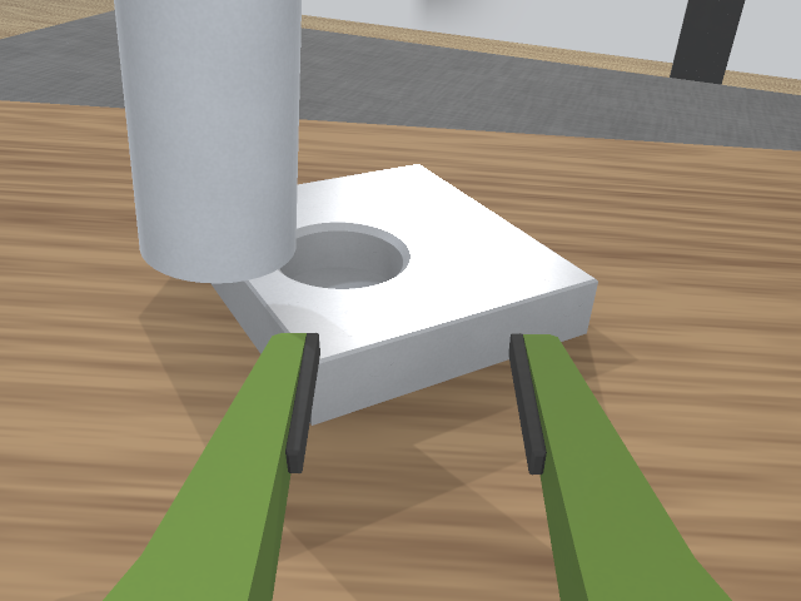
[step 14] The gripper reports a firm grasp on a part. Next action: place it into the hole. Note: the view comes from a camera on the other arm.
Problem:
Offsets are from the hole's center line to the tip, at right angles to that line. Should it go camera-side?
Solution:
No.
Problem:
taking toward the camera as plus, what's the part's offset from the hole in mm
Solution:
+29.6 mm
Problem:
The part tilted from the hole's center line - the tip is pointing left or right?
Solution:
Left
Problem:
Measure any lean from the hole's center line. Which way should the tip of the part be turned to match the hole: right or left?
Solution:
Right
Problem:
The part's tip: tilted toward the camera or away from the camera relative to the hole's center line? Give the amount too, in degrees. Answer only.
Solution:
Away, 1.0°
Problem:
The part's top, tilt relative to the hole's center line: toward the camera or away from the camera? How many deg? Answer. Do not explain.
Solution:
Toward, 1.0°
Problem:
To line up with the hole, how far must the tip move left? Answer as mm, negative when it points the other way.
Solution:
-31.2
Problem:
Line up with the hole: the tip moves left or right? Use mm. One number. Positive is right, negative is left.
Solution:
31.2
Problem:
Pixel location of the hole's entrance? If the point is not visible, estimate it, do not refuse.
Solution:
(340, 253)
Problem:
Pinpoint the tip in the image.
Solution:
(219, 243)
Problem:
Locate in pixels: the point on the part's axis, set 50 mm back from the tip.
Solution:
(211, 25)
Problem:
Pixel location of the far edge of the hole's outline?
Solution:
(336, 225)
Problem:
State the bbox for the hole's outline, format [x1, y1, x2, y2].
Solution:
[276, 225, 403, 285]
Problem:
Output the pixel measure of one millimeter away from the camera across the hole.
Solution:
1.6
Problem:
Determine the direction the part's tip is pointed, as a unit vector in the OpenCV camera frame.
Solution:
[-0.10, 0.84, 0.53]
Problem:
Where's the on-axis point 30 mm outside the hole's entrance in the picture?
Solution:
(341, 154)
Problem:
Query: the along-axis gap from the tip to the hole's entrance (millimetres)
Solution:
19.0 mm
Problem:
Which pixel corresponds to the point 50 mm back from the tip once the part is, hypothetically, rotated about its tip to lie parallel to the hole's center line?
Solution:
(201, 24)
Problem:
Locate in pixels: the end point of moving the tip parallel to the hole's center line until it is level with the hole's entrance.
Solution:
(225, 311)
